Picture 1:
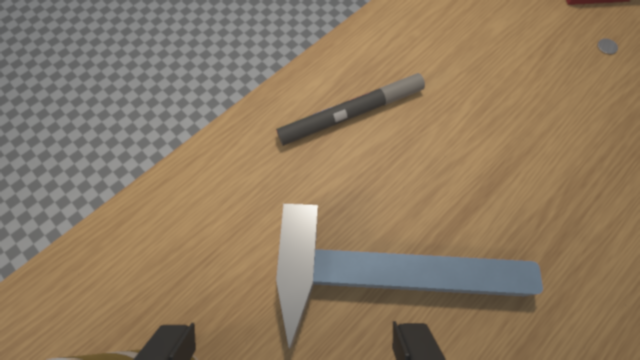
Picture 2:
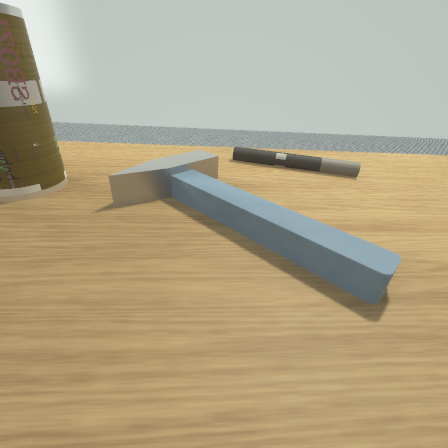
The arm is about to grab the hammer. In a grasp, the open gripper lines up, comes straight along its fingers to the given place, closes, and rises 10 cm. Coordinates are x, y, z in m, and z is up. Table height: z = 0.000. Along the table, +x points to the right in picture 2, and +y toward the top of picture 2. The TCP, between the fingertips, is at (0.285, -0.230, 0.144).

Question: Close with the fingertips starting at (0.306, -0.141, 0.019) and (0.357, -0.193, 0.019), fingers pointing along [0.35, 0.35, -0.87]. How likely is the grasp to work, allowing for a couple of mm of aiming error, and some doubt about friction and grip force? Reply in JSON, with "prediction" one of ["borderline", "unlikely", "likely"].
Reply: {"prediction": "likely"}
